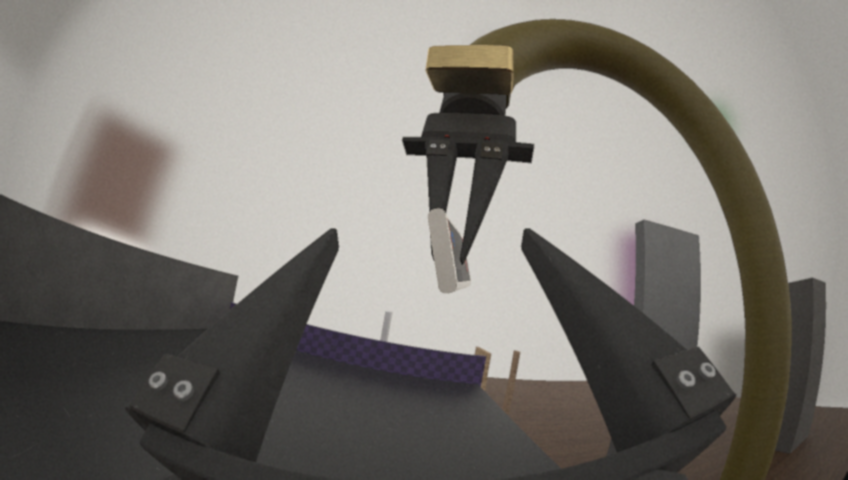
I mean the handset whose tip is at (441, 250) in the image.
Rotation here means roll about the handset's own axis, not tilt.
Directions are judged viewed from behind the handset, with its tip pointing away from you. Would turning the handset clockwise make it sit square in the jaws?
No

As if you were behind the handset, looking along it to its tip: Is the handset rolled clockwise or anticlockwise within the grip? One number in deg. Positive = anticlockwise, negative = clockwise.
-17

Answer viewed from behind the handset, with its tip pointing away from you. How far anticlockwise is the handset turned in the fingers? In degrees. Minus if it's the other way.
-17

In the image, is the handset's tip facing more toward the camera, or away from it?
Toward
